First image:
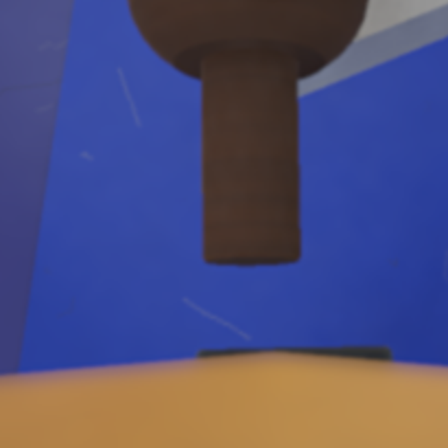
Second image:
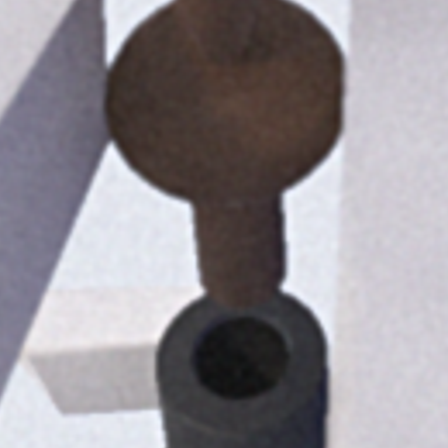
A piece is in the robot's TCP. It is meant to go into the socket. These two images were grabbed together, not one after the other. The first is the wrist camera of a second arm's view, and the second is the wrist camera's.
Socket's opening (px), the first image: (294, 348)
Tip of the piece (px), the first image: (252, 261)
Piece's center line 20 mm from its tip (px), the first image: (249, 42)
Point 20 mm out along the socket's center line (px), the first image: (290, 124)
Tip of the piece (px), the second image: (243, 272)
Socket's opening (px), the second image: (241, 354)
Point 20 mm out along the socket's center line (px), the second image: (229, 216)
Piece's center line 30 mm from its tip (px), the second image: (224, 44)
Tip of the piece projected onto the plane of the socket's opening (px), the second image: (247, 322)
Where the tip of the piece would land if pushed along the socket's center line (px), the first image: (253, 348)
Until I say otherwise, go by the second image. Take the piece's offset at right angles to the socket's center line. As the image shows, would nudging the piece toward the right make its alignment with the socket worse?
Yes
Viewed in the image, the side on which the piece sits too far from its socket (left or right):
Right
